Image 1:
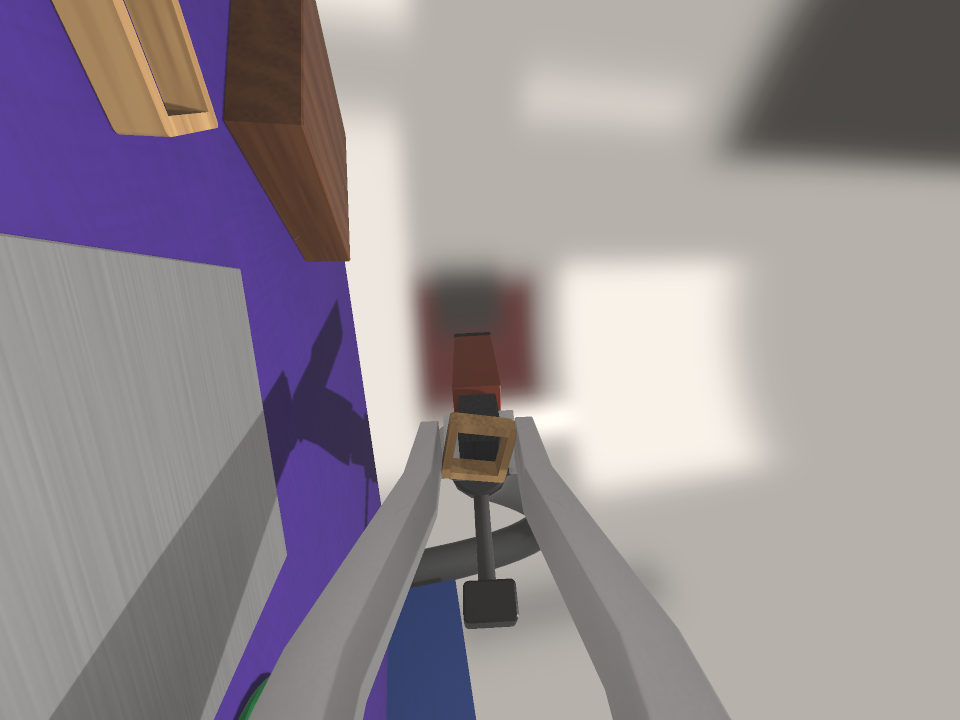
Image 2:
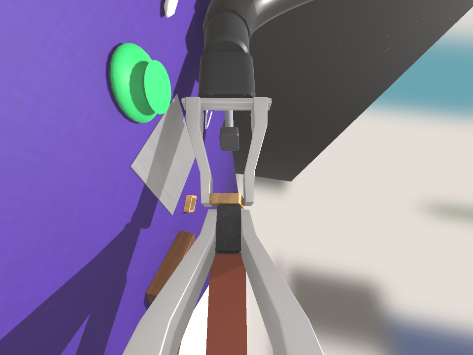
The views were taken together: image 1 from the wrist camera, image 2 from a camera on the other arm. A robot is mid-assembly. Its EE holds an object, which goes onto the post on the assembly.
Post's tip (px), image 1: (481, 454)
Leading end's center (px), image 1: (477, 441)
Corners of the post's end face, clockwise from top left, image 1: (463, 442), (497, 440), (498, 466), (465, 469)
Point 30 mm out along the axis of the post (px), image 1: (485, 515)
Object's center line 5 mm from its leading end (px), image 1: (478, 449)
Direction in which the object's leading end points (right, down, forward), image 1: [-0.08, -0.42, 0.90]
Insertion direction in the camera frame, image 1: [-0.05, -0.43, 0.90]
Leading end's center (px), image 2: (227, 206)
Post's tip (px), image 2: (229, 205)
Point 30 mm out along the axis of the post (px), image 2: (229, 171)
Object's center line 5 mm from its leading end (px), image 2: (227, 200)
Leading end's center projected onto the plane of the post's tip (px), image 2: (227, 207)
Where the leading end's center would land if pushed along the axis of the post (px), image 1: (476, 440)

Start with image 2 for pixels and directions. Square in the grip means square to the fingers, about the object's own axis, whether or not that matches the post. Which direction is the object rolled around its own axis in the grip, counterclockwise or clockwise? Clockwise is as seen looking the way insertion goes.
Clockwise

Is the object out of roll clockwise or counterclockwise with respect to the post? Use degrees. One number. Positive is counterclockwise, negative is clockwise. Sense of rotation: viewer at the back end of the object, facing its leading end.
-12.9

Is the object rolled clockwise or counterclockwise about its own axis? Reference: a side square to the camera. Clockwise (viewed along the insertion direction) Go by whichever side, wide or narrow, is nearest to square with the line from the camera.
Clockwise

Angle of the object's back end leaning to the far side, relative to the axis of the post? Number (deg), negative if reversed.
0.4

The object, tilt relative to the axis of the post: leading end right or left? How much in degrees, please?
Left, 2.1°

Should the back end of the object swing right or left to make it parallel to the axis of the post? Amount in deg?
Left, 2.1°

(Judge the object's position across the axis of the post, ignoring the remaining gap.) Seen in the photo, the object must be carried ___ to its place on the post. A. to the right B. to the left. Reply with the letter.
A

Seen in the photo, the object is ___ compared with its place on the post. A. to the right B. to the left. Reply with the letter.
B

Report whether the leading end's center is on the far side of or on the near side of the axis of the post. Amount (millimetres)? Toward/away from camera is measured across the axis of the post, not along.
Far side, 7.9 mm

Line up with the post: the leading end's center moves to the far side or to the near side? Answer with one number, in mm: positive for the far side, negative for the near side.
-7.9

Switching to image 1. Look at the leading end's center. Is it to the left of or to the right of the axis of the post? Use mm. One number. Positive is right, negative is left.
-1.3

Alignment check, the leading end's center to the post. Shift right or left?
Right
